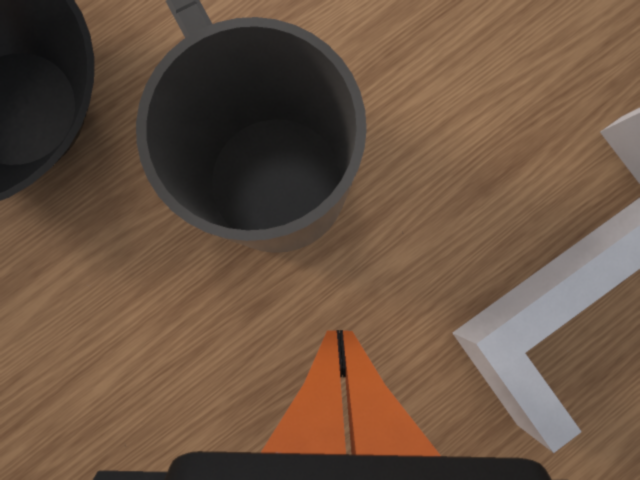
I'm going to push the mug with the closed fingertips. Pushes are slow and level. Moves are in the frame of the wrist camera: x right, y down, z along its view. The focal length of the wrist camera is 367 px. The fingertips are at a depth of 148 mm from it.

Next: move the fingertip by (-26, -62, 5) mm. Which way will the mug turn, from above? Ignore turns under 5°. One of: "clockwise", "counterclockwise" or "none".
none

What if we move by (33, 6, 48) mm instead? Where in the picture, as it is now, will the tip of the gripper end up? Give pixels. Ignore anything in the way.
(396, 321)

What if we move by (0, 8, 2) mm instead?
(339, 352)

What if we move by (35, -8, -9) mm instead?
(432, 317)

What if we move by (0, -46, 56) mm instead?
(334, 226)
